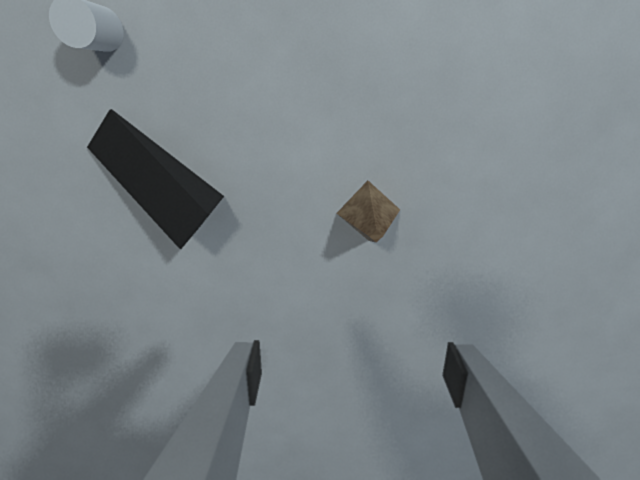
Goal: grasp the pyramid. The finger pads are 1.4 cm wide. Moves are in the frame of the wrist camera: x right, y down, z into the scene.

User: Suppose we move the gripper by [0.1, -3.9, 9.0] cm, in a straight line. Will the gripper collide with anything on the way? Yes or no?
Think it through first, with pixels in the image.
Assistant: Path of the gripper's tip: [352, 357] to [340, 240]
Height above the table: 15.0 cm to 5.2 cm
Nothing is in the way.
Answer: No
